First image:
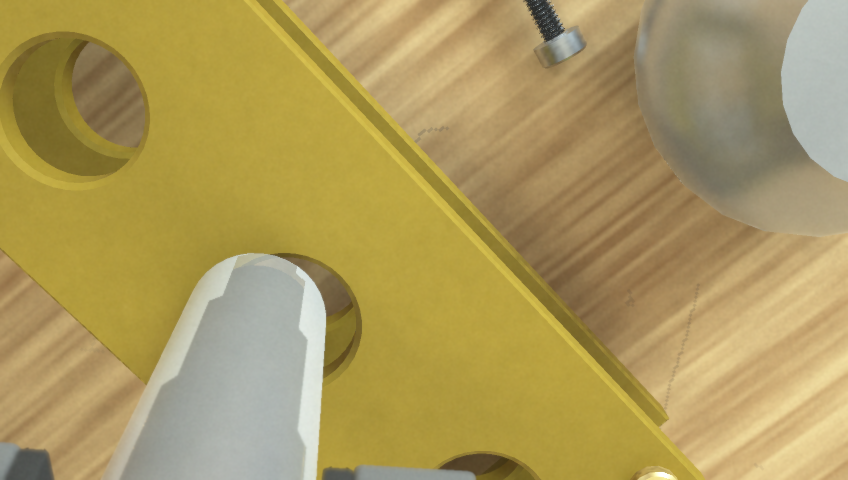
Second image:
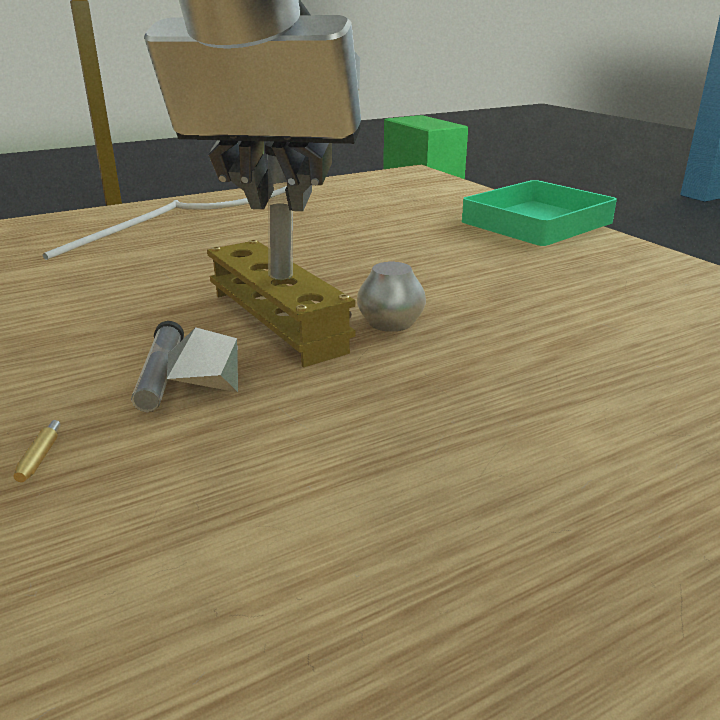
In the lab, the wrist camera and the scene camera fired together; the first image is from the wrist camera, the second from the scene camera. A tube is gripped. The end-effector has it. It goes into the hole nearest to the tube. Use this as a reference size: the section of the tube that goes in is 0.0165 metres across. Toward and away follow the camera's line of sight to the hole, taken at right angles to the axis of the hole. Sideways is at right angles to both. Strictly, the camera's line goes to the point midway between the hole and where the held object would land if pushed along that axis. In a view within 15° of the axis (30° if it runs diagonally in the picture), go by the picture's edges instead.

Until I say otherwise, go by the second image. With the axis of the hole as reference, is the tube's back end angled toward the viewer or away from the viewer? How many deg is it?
toward, 1°

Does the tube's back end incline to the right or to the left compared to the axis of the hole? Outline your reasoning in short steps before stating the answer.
Leading end at (280, 276)
50 mm back along its center line: (280, 206)
If it were straight, that would be at (276, 205)
The difference has a component of 4.2 px to the right
At about 1.51 px/mm, that's 4.2 / 1.51 = 2.8 mm
Its back end leans asin(2.8 / 50) = 3° that way, so its leading end points to the left
So: right

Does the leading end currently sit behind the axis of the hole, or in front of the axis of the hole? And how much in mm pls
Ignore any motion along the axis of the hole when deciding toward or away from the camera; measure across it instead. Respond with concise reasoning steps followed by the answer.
The second image: leading end at (280, 276), hole at (284, 281)
The first image: leading end at (257, 316), hole at (286, 325)
Let g be the gap along the axis, d the offset away from the second image's camera, and s the offset to the right in the second image
s ≈ -2.3 mm
In the second image it looks 4.0 mm out along the axis: 0.93 g + 0.36 d = 4.0
In the first image it looks 0.1 mm out along the axis: 0.35 g - 0.75 d - 0.56 s = 0.1
Solving: g = 3.1 mm, d = 3.0 mm
So: behind, 3.0 mm
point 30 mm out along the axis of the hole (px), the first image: (249, 430)
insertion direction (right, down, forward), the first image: [-0.01, -0.25, 0.97]
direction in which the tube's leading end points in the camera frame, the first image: [-0.07, -0.26, 0.96]
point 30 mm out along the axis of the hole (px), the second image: (281, 240)
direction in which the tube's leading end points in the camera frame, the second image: [-0.06, 0.87, 0.48]
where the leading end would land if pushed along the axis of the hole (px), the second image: (280, 280)
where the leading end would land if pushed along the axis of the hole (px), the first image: (261, 308)

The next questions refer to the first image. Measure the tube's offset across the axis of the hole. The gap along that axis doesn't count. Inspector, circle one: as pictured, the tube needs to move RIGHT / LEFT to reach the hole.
Right

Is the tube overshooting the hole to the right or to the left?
left
